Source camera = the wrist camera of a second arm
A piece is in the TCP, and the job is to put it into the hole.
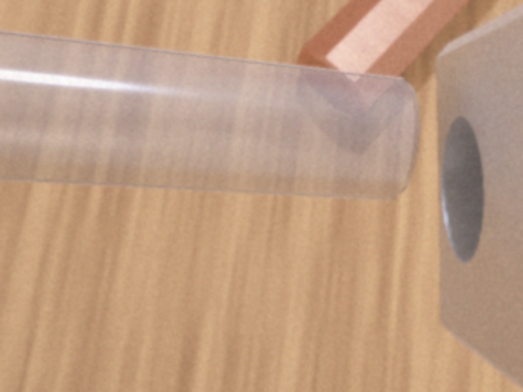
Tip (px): (401, 139)
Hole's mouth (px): (460, 188)
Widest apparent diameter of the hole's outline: 146 px
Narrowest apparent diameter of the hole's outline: 42 px
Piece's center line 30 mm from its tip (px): (141, 117)
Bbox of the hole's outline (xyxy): [441, 116, 484, 262]
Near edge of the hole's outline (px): (483, 190)
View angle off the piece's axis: 72.4°
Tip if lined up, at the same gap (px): (419, 190)
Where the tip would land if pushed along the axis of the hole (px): (439, 139)

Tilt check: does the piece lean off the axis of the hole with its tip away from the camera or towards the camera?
Away

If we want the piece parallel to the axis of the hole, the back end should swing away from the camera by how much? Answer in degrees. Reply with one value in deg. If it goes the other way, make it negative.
5.3

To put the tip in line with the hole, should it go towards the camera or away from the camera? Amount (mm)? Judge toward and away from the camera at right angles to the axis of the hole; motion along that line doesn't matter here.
Towards, 9 mm

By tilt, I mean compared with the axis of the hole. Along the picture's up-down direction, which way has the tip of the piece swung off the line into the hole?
Downward
